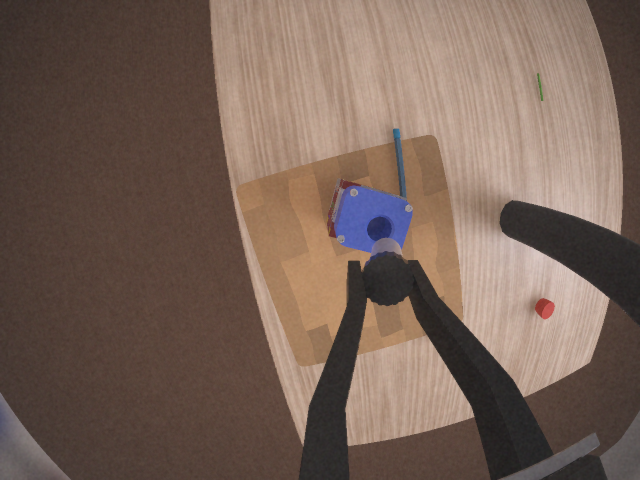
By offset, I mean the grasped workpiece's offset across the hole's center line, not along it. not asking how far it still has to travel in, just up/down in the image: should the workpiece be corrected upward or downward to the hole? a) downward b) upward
b
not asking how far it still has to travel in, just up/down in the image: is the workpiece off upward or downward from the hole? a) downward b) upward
a
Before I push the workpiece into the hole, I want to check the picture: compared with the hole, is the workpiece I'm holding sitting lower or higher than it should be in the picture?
lower
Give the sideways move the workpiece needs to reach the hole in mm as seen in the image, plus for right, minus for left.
+4.0 mm
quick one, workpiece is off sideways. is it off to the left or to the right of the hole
to the left
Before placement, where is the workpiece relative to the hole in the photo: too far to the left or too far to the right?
It's too far to the left.
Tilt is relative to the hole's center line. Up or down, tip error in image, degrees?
Down 3°
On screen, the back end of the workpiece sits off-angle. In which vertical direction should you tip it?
Down
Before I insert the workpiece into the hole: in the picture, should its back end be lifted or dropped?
Dropped
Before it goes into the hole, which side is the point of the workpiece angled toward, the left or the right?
It's angled toward the right.
